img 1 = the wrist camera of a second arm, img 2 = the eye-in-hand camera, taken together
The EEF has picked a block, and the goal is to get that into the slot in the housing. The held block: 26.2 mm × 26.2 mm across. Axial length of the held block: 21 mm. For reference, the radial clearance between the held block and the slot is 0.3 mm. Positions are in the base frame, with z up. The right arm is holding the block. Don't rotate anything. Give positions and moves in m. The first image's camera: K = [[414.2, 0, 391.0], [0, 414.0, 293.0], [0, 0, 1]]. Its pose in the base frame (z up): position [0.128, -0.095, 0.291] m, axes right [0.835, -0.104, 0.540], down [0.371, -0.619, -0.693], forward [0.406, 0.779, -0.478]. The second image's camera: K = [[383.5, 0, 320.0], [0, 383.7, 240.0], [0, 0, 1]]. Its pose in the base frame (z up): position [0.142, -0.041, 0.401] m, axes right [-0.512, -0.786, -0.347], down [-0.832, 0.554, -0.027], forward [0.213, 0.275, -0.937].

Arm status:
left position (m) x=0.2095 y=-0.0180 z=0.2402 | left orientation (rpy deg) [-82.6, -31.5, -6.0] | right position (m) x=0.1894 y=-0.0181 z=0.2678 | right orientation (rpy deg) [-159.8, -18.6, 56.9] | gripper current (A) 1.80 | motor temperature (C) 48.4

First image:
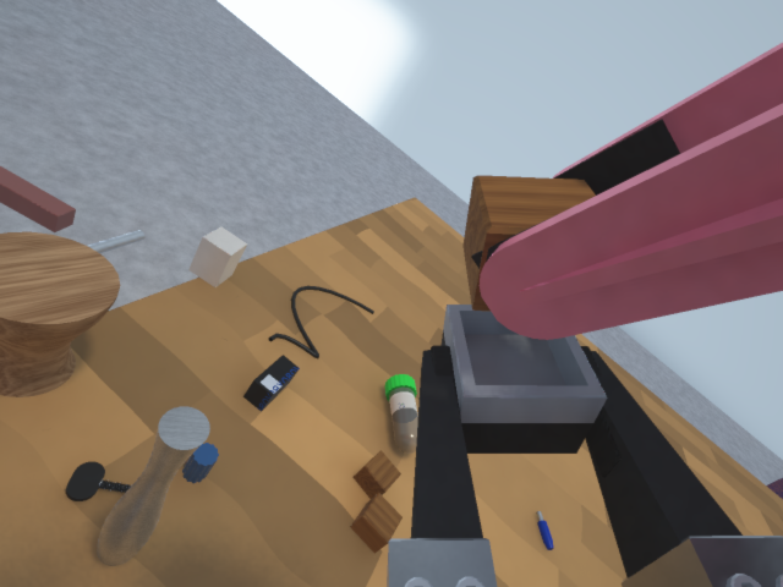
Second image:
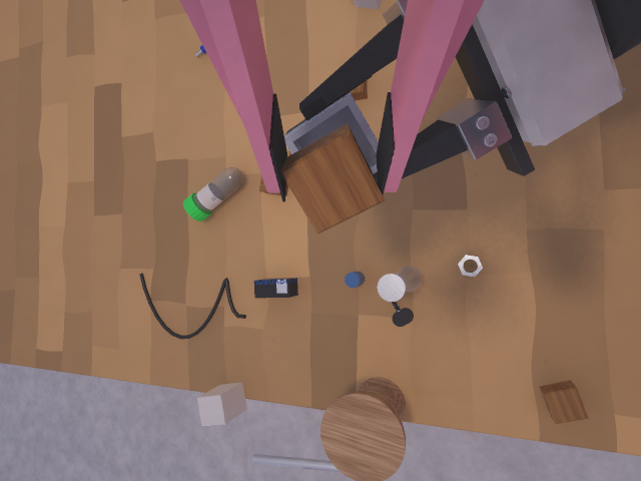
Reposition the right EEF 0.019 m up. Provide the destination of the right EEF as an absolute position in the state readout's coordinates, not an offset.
x=0.1894 y=-0.0181 z=0.2868
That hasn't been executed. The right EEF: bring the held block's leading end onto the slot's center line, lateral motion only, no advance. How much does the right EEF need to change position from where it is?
x=0.0015 y=-0.0037 z=0.0009
